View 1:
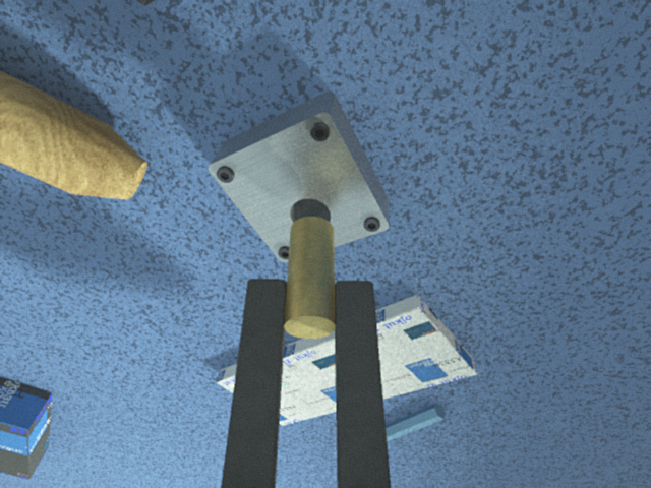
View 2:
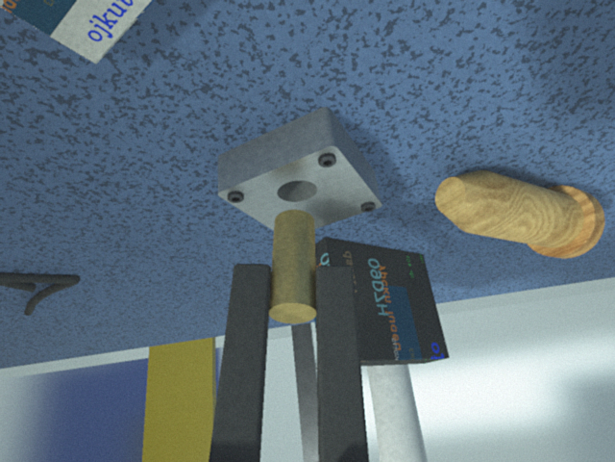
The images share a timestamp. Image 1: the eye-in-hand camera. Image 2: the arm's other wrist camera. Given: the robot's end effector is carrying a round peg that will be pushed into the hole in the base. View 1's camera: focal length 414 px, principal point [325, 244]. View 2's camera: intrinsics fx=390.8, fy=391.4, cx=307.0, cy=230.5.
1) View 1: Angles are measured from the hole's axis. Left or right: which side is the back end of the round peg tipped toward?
Right
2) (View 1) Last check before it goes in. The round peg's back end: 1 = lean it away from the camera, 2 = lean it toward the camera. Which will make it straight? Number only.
2
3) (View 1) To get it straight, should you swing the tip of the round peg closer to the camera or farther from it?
farther
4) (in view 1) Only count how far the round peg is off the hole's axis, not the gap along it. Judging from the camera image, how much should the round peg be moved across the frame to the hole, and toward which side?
1.8 mm toward the left
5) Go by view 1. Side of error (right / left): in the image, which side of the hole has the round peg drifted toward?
Right
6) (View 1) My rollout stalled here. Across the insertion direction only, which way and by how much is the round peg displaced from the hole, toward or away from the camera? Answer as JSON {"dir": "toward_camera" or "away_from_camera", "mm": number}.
{"dir": "toward_camera", "mm": 3.0}
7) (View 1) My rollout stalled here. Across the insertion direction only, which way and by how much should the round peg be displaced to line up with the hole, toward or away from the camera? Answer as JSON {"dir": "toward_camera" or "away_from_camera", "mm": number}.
{"dir": "away_from_camera", "mm": 3.0}
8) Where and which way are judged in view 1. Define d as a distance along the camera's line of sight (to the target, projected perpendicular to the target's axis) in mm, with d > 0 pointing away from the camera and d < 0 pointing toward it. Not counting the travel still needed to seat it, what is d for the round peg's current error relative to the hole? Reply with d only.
-3.0
